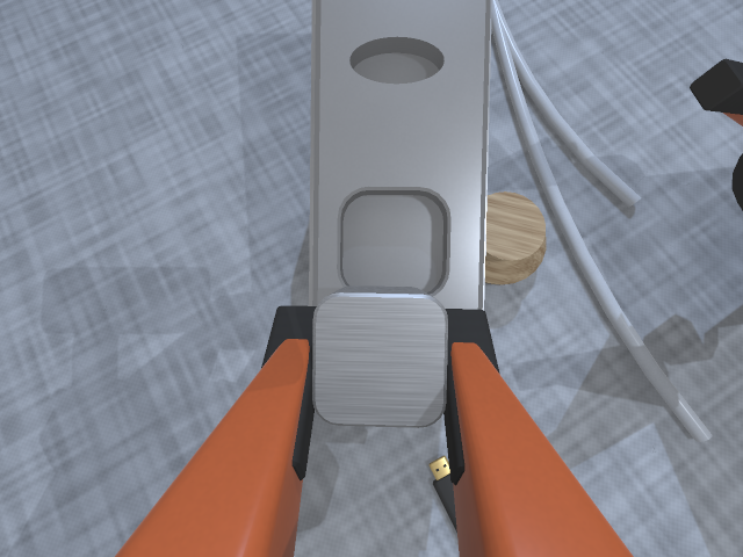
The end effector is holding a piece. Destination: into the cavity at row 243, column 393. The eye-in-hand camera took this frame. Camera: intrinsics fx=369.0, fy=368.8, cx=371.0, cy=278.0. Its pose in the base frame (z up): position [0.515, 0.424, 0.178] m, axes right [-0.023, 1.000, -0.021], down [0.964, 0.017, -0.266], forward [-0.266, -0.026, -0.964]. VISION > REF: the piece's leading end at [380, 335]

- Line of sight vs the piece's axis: 11°
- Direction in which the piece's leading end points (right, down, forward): [0.03, -0.03, 1.00]
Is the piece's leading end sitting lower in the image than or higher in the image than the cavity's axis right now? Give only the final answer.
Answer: Lower
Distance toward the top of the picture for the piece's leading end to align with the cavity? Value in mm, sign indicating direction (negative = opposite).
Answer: 22.0
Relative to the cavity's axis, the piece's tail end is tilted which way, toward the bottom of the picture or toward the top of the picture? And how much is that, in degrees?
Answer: 0°
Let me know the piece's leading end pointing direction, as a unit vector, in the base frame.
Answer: [-0.30, 0.00, -0.95]
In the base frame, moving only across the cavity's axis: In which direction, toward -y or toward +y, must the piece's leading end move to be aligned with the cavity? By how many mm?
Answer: +y, 3.3 mm
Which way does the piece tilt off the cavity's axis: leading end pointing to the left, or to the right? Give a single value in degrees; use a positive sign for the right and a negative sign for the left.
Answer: 0
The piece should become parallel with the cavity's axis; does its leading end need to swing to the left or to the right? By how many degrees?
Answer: 0°
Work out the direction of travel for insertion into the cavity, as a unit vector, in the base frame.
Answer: [-0.30, 0.00, -0.95]
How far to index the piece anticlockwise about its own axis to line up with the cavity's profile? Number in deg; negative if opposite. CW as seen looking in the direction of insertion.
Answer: 0
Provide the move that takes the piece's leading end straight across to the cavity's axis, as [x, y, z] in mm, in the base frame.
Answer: [-21.1, 3.3, 6.6]
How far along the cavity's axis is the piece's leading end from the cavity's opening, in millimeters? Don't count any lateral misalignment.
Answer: Hard to tell when looking along the axis: roughly 11 to 23 mm. A side view would settle it.
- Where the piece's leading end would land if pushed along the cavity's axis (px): [380, 323]
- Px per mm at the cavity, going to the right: 3.6
